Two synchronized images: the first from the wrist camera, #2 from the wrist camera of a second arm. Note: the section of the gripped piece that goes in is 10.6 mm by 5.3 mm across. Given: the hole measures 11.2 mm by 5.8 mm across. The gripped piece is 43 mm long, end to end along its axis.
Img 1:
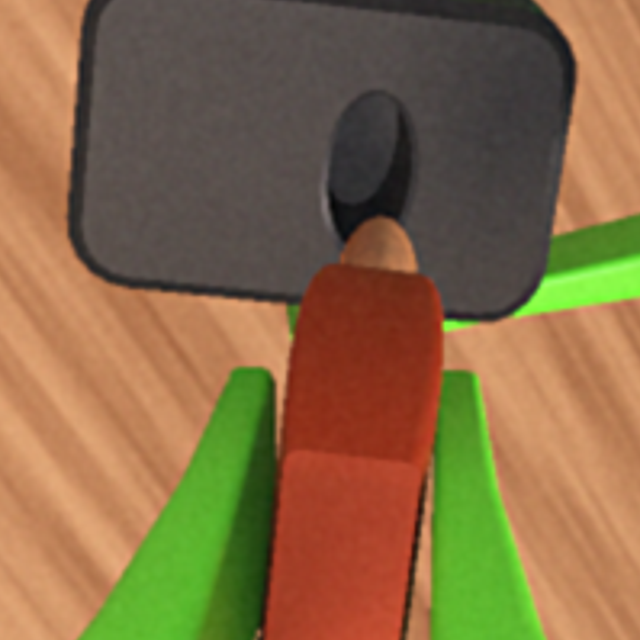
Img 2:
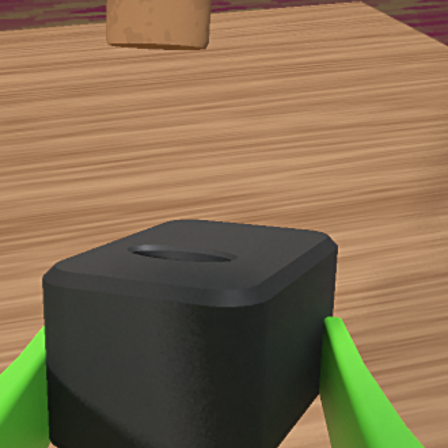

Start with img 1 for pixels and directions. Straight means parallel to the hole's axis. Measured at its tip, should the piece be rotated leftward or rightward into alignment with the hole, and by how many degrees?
Leftward, 5°
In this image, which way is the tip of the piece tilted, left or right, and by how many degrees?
Right, 5 degrees
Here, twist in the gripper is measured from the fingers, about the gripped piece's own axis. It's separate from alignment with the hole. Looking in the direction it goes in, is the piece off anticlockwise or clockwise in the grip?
clockwise
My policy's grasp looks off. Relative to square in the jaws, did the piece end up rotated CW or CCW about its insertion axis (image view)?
CW
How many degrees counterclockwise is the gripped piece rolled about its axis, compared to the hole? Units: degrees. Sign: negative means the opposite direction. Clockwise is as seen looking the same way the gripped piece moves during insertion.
0
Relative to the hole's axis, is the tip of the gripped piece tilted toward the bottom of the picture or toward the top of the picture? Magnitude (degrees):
Down, 1°
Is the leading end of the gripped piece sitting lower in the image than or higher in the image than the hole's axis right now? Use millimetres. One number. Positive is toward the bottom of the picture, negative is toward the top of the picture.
+3.0
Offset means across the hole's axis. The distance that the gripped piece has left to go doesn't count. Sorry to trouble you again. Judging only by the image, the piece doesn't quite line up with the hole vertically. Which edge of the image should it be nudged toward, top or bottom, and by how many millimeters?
Top, 3.0 mm
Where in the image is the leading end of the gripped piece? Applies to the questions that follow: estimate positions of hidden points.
x=373, y=300
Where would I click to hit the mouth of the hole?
x=369, y=176
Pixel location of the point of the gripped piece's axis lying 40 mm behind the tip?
x=341, y=558
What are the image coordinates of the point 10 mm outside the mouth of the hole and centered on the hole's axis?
x=378, y=212
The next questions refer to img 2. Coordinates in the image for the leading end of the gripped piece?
x=156, y=46
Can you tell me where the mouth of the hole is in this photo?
x=181, y=253
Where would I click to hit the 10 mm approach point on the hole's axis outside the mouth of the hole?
x=182, y=152
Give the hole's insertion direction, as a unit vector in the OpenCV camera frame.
[-0.03, 0.94, 0.34]
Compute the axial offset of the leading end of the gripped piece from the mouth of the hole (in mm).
19.7 mm
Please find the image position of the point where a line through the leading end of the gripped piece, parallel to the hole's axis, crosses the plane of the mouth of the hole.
x=155, y=249
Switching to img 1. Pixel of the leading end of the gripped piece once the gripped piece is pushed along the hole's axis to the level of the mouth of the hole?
x=357, y=219
